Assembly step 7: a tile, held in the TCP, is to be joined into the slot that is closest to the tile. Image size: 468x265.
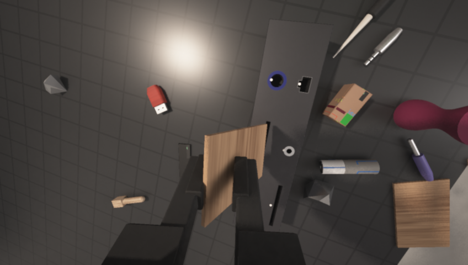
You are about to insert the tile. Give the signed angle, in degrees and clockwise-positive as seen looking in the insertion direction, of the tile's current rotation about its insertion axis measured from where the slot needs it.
-6°

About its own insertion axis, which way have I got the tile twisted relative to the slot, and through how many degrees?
Counterclockwise, through 6 degrees.

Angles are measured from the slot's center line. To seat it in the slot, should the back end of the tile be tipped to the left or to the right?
right

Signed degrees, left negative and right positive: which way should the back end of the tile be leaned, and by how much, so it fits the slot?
+19°

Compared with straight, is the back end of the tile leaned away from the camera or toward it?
Toward the camera
